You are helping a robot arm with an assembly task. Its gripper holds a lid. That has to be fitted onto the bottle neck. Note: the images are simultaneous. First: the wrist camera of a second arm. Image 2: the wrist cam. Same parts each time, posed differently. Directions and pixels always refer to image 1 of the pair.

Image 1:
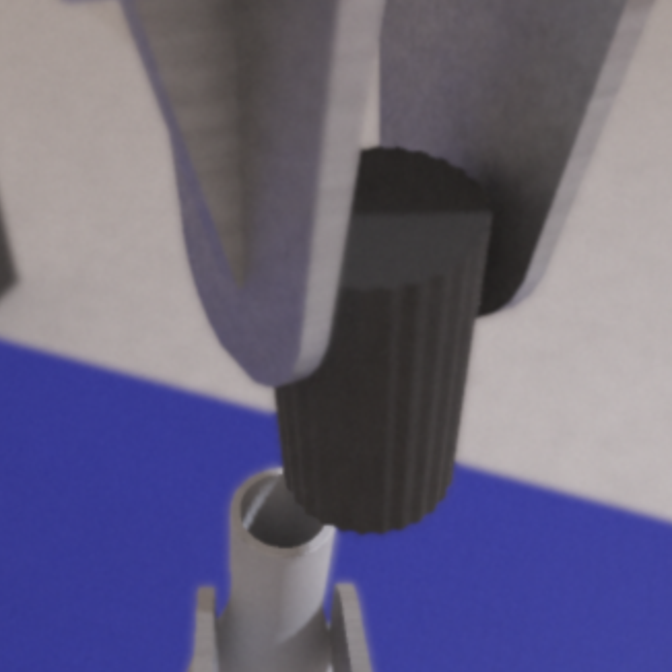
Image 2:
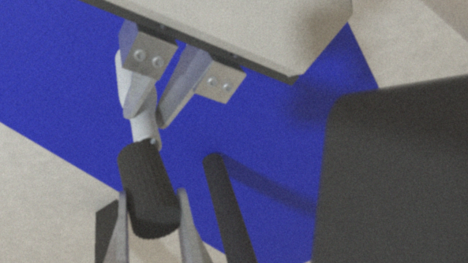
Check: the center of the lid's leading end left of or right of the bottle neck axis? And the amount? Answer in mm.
right, 8 mm
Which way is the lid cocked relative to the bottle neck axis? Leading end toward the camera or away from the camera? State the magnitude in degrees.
away, 2°
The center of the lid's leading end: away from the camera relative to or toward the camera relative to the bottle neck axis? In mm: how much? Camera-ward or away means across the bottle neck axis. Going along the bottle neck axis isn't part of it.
toward, 1 mm
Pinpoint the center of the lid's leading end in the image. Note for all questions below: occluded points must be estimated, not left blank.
[367, 462]
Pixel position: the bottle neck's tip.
[283, 510]

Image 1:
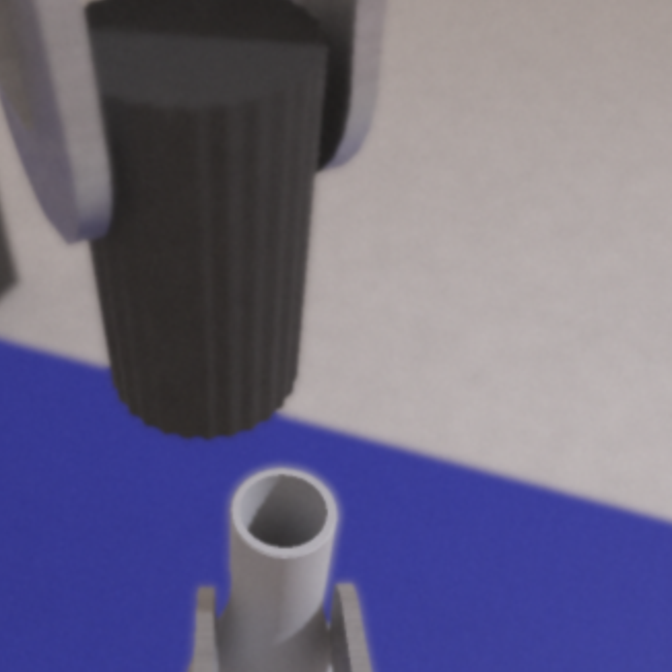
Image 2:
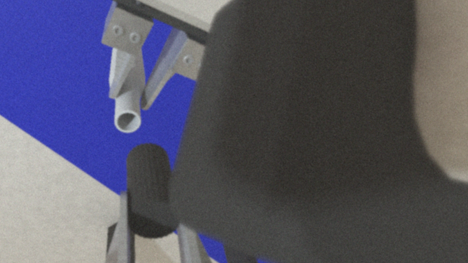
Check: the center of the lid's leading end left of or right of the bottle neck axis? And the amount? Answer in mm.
left, 9 mm
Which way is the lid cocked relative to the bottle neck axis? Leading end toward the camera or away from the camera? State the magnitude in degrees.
away, 1°
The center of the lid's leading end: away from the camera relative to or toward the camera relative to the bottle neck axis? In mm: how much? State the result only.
toward, 1 mm
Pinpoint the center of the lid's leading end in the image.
[205, 366]
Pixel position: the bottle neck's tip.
[283, 510]

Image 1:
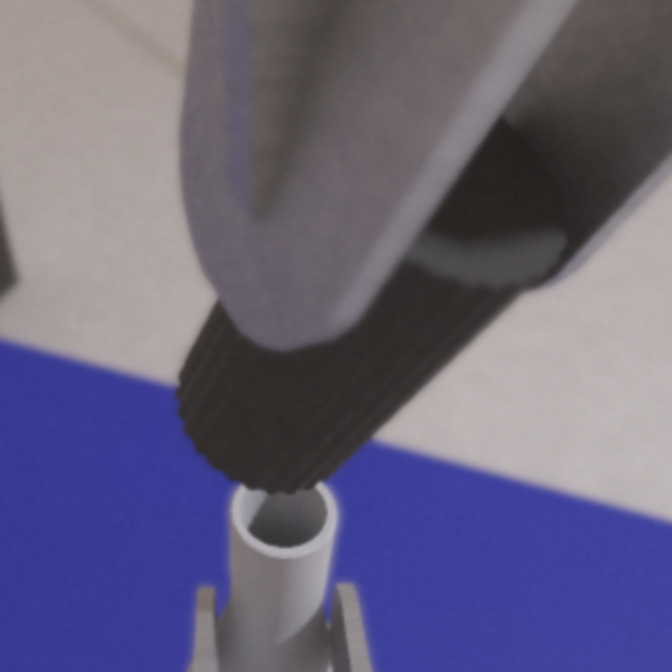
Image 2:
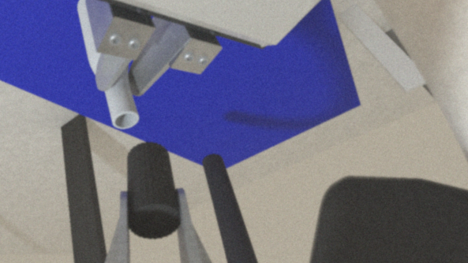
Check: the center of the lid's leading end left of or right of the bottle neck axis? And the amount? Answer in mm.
left, 2 mm
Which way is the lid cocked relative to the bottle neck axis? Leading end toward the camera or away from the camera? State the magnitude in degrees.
away, 10°
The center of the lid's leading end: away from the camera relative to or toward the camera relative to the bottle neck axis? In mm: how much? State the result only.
toward, 4 mm
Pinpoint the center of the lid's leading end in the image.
[266, 406]
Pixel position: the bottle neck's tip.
[283, 510]

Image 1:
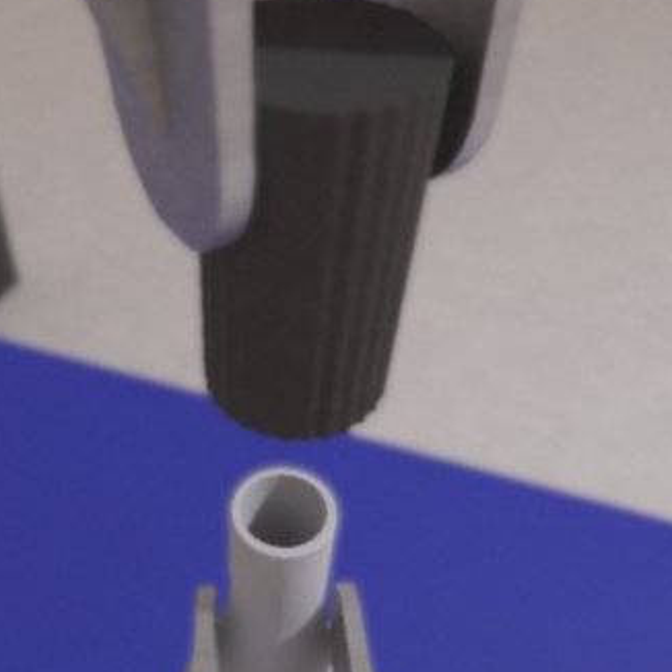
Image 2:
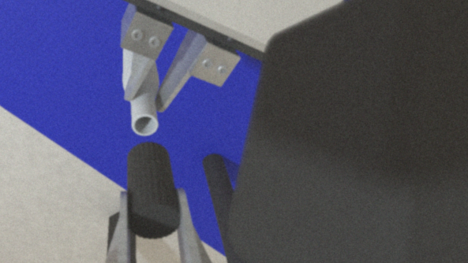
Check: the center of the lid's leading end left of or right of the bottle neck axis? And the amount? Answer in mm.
0 mm
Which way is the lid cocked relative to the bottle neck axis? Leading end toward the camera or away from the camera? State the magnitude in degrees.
0°
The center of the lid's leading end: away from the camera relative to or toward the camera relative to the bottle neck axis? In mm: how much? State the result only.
0 mm
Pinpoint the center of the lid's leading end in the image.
[294, 370]
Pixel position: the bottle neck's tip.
[283, 510]

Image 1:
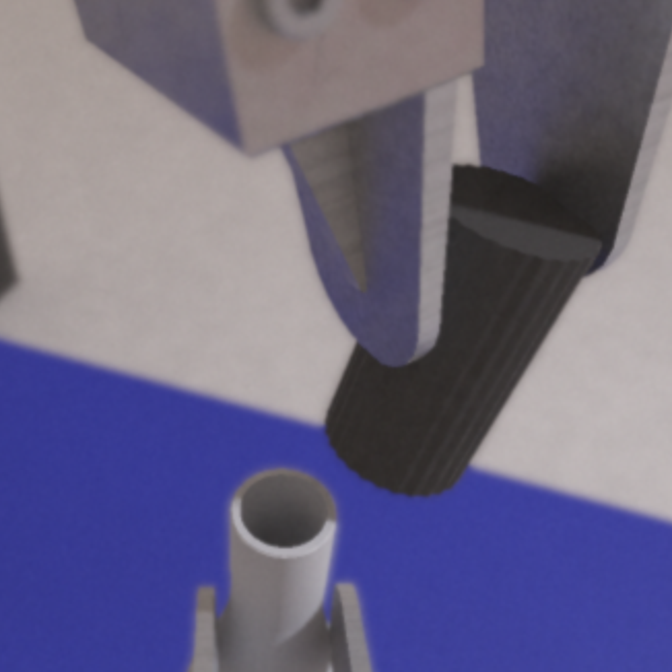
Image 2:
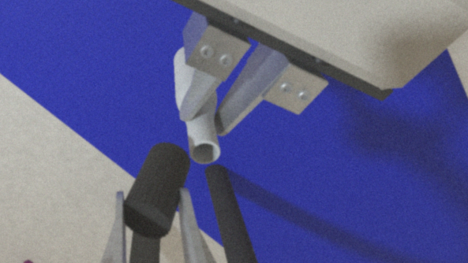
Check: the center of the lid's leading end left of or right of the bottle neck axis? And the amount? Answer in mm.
right, 11 mm
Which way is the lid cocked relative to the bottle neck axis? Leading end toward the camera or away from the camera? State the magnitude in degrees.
toward, 10°
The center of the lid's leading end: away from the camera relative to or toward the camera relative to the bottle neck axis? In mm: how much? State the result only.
away, 9 mm
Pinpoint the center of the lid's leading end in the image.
[393, 441]
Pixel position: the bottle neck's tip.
[283, 510]
